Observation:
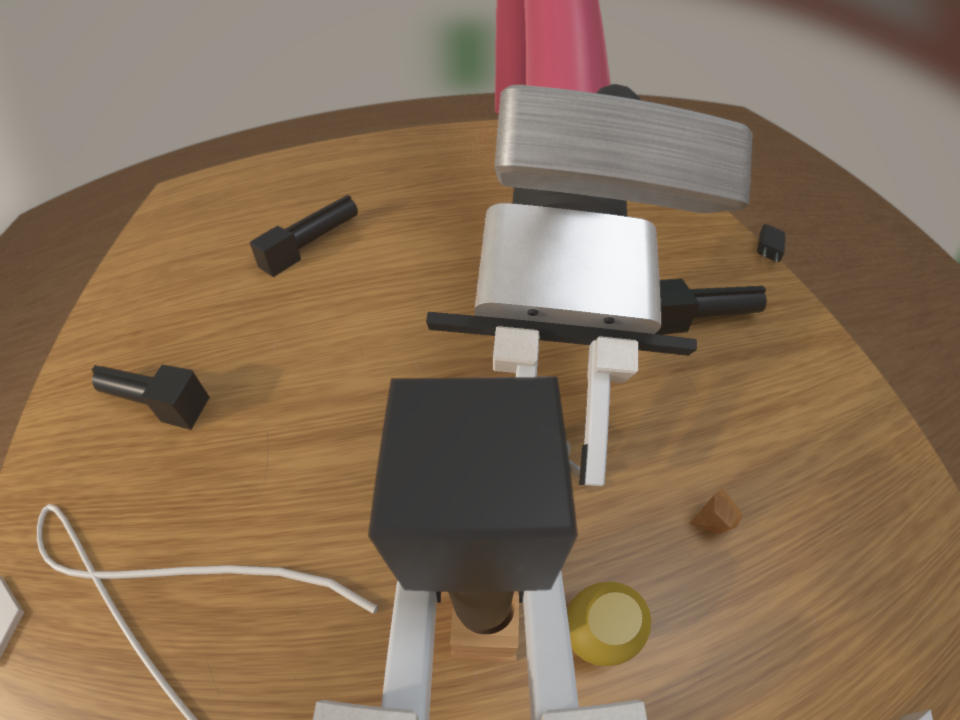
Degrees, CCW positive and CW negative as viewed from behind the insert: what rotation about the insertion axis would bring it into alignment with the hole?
-2.8°
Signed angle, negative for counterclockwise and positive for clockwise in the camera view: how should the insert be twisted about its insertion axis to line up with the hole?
2.8°
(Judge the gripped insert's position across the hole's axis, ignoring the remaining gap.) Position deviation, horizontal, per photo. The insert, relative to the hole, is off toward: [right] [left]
Left
